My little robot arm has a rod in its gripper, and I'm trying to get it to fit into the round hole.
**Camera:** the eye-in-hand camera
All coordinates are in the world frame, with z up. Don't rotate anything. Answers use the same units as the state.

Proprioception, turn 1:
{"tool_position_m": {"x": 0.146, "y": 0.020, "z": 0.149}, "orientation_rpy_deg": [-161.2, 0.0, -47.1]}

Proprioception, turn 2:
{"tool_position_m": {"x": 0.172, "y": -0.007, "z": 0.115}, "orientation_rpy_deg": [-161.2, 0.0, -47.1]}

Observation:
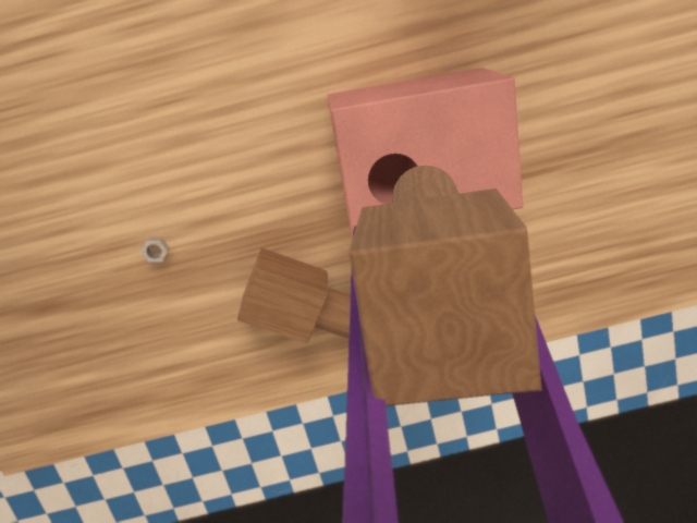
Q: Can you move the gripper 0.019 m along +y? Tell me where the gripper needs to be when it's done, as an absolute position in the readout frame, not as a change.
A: {"x": 0.172, "y": 0.012, "z": 0.115}
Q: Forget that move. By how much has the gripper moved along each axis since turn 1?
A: {"x": 0.026, "y": -0.027, "z": -0.034}
